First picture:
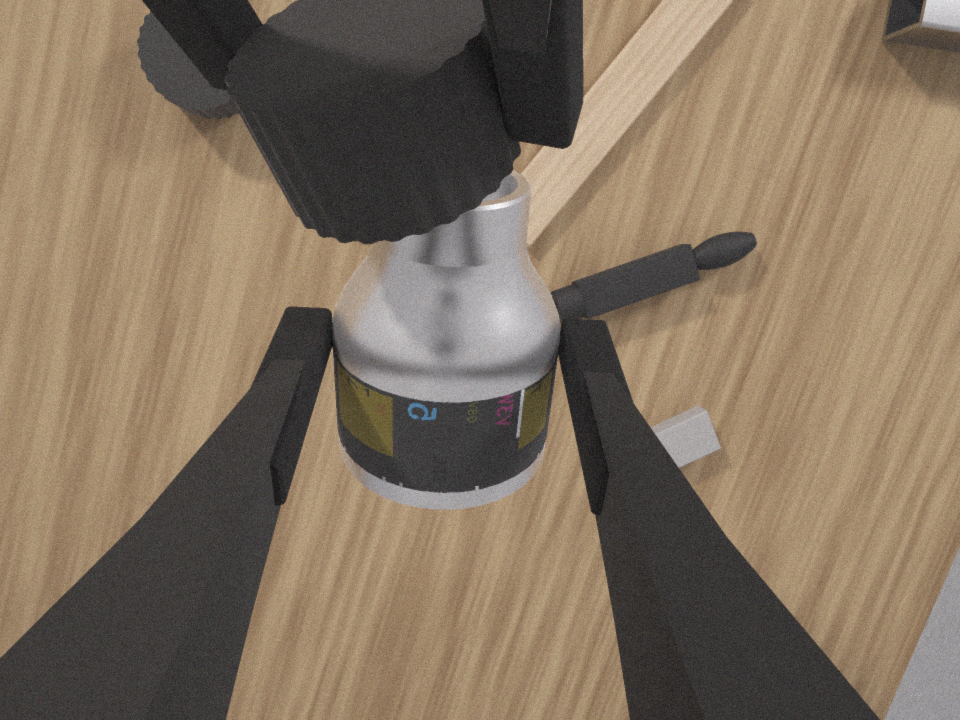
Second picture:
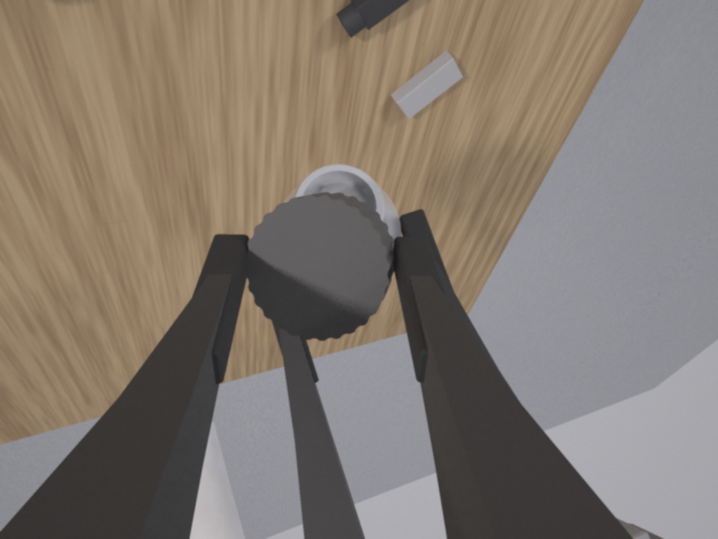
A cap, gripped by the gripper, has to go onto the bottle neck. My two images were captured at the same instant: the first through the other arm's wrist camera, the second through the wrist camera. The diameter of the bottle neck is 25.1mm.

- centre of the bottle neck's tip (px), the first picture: (453, 179)
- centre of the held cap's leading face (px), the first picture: (404, 160)
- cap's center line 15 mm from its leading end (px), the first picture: (365, 56)
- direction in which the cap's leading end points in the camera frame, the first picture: [0.23, 0.61, 0.76]
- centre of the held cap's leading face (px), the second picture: (331, 257)
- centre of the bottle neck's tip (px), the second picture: (338, 206)
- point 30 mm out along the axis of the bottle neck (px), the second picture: (339, 160)
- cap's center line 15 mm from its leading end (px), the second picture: (318, 267)
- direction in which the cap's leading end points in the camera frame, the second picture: [0.14, -0.19, 0.97]
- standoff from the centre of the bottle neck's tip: 7.0 mm
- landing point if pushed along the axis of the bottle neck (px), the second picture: (331, 263)
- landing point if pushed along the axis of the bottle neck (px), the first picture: (403, 210)
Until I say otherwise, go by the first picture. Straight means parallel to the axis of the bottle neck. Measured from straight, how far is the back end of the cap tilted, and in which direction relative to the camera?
18°, toward the camera
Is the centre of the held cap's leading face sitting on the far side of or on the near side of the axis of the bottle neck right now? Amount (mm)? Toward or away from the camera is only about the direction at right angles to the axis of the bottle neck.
near side, 14.3 mm
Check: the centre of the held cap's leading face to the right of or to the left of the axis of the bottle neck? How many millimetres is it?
left, 7.2 mm
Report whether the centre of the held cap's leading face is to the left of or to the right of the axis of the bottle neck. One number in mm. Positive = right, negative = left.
-7.2
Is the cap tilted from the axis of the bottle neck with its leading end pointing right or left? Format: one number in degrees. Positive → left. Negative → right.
-17
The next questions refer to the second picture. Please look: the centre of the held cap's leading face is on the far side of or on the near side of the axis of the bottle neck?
near side
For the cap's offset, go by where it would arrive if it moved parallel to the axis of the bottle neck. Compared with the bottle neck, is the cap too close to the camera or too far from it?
Too close
